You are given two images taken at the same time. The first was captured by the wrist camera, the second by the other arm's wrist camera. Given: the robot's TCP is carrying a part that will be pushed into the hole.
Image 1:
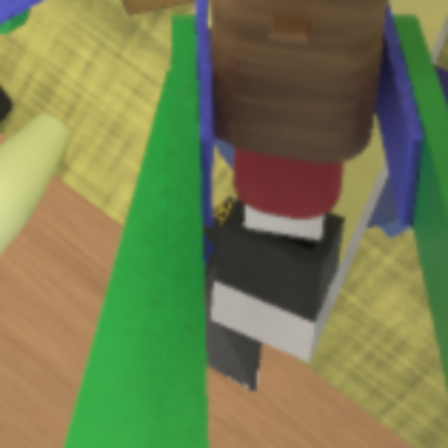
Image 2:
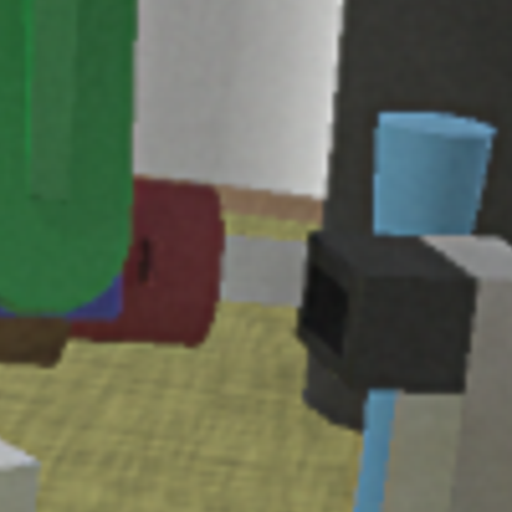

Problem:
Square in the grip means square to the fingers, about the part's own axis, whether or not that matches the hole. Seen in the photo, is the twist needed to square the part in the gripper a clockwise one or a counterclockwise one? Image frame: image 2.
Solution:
It's a counterclockwise twist.
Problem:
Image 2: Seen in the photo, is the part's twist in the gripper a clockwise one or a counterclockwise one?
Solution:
It's a clockwise twist.
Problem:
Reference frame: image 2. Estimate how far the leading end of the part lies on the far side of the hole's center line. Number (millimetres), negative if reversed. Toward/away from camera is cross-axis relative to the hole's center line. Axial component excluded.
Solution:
0
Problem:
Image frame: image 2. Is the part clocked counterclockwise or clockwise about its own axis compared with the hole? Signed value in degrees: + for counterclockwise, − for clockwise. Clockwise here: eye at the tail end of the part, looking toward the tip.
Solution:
13.8
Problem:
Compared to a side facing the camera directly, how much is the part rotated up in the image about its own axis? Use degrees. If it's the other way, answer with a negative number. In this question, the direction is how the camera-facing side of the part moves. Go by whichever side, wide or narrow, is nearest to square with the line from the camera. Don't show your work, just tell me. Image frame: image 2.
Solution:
0.1
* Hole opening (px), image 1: (283, 221)
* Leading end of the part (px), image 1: (284, 218)
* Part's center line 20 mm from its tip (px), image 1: (292, 101)
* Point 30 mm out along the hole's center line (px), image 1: (304, 39)
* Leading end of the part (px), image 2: (284, 272)
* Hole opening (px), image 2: (325, 308)
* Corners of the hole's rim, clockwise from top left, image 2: (310, 259), (349, 292), (341, 360), (302, 323)
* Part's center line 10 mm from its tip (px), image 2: (167, 262)
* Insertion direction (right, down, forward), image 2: [0.98, 0.05, 0.22]
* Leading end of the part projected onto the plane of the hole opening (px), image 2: (325, 274)
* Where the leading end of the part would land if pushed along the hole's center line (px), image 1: (282, 238)
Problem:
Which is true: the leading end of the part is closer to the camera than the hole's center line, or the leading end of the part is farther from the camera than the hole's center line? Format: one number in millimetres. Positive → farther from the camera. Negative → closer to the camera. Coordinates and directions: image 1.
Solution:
-3
